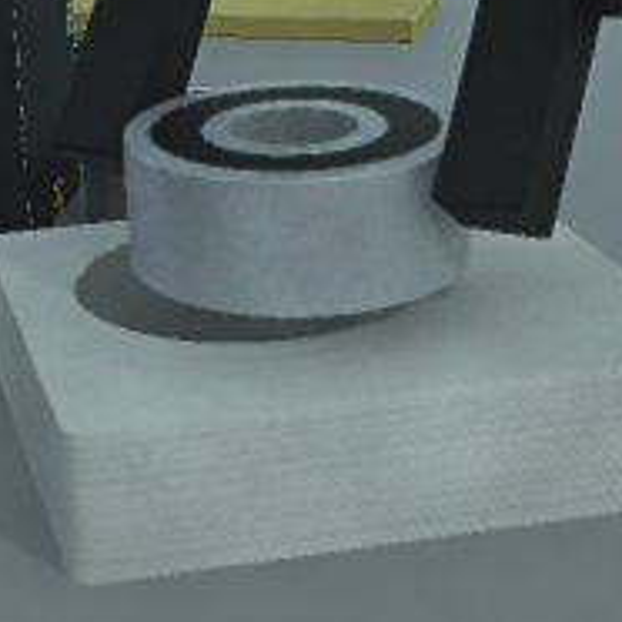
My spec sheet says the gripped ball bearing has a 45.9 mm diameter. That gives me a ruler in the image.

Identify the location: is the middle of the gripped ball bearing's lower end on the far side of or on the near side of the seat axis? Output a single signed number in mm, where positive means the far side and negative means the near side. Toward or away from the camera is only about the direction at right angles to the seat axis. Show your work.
Leading end at (298, 251), seat at (239, 277)
Gap along the axis ≈ 6.2 mm
Pushed straight in, it lands at (299, 294)
Its miss has a component of 17.4 px to the near side
Scale that way ≈ 2.58 px/mm
Offset = 17.4 / 2.58 = 6.7 mm
Answer: -6.7

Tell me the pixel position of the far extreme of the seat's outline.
(240, 223)

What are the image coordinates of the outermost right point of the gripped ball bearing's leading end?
(468, 246)

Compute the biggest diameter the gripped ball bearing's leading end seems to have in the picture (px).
339

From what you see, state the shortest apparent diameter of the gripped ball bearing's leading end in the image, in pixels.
120

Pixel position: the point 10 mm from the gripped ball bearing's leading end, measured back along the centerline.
(295, 182)

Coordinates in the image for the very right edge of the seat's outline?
(407, 274)

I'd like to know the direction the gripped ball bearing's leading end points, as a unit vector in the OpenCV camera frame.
[0.07, 0.96, 0.28]

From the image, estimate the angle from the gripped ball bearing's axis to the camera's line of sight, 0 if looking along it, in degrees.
69
